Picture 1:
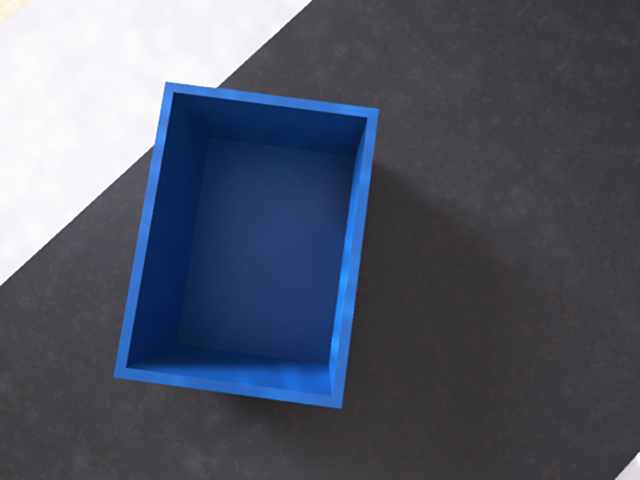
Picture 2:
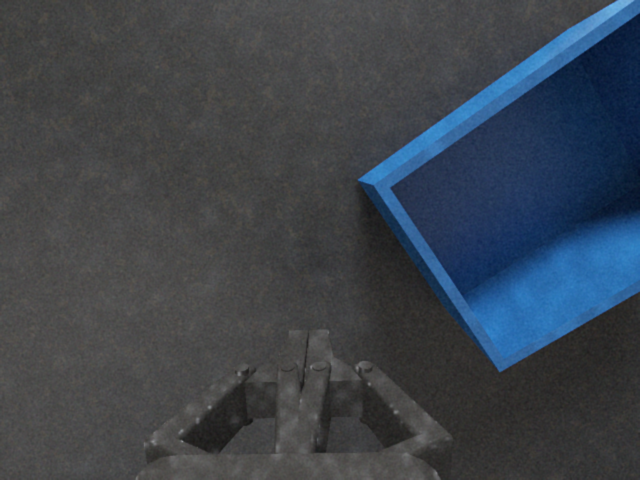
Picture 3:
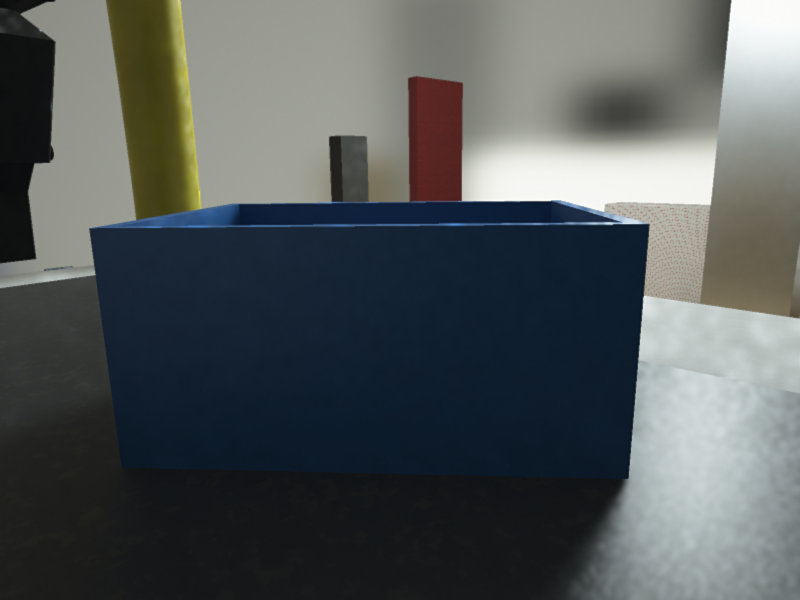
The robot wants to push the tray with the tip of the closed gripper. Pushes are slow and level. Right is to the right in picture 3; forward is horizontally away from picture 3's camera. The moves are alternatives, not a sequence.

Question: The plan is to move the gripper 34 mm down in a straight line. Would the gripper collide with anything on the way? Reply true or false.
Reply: false

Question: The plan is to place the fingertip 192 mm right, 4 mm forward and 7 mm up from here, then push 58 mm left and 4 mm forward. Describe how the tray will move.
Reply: It slides, and turns counterclockwise by about 15° (seen from above).

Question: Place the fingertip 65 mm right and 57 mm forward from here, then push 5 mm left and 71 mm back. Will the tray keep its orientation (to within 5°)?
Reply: No.

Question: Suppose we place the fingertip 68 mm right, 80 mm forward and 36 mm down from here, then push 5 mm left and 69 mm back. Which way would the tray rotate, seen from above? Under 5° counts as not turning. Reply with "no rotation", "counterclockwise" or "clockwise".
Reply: counterclockwise

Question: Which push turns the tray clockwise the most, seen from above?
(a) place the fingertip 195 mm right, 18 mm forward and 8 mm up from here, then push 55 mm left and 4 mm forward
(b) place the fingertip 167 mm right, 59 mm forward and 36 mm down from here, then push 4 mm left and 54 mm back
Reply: (b)

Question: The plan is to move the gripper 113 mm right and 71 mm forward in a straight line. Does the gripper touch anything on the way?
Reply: Yes.
